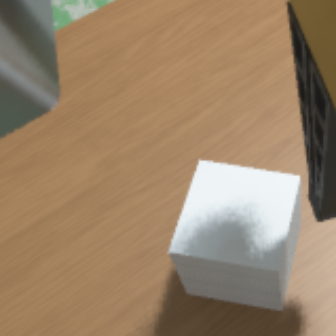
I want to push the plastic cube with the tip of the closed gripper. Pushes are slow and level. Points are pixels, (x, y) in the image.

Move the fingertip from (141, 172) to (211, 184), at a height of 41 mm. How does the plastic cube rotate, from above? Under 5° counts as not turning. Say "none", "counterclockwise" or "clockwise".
clockwise
